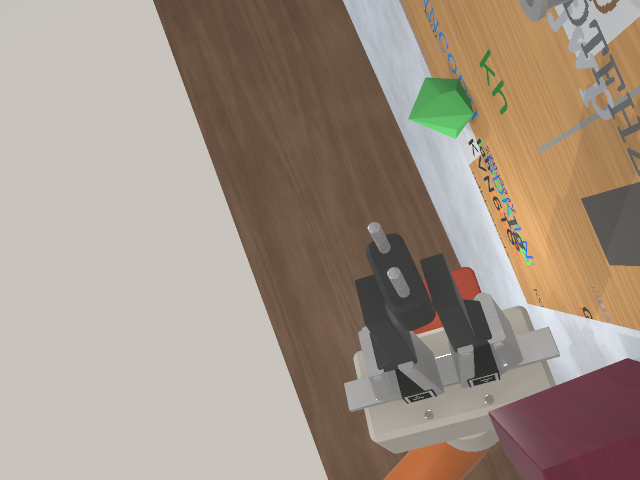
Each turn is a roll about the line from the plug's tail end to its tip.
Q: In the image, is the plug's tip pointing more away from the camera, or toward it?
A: toward
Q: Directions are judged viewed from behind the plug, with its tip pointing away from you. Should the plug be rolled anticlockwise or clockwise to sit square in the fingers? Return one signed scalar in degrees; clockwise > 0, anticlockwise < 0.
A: -7
